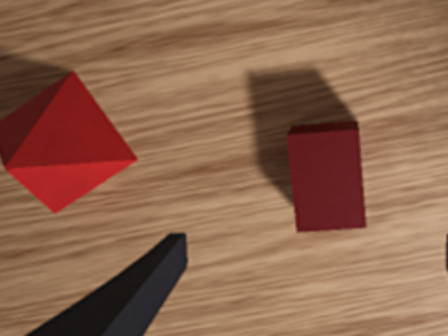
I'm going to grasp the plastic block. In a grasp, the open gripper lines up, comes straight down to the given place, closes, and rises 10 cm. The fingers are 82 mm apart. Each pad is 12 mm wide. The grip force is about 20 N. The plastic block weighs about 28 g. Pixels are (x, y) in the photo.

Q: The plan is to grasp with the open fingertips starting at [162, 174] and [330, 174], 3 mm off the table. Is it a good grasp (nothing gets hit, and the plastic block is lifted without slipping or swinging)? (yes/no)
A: no
